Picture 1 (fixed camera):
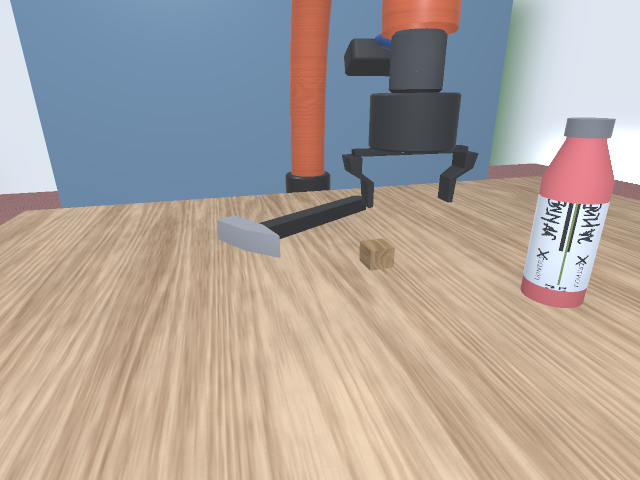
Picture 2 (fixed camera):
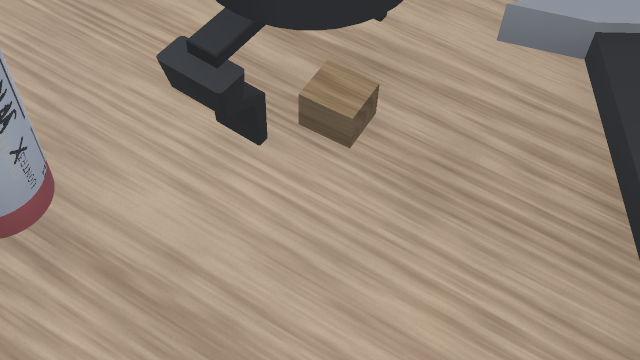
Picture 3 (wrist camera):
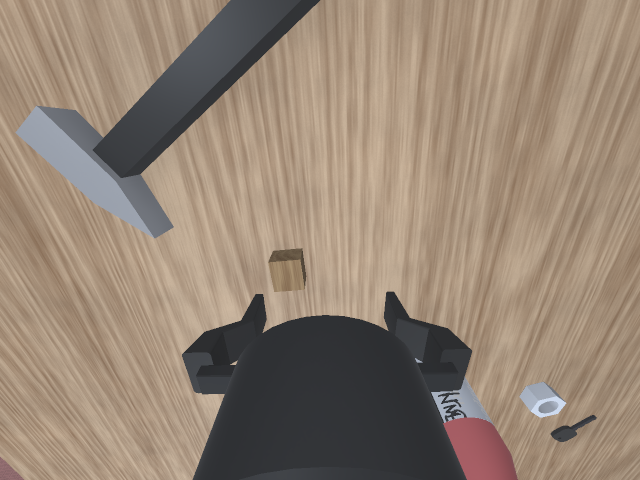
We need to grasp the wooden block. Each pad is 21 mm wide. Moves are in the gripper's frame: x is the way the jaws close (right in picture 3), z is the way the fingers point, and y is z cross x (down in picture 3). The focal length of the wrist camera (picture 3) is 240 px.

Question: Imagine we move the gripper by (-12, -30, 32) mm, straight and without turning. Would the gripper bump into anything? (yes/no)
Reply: no

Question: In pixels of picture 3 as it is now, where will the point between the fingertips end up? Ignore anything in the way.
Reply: (307, 245)

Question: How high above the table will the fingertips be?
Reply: 31 mm

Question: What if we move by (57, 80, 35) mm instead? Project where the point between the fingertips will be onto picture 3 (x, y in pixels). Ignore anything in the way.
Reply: (387, 352)

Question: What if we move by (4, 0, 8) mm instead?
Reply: (330, 298)

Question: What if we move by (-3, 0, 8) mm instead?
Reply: (320, 298)

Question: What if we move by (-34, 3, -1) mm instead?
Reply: (273, 311)
